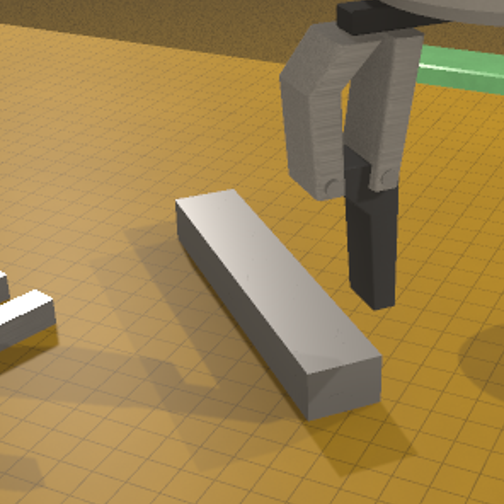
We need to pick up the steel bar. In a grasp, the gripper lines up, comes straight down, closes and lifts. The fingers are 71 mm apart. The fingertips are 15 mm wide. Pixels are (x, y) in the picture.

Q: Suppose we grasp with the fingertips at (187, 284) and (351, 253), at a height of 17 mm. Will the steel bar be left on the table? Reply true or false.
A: false
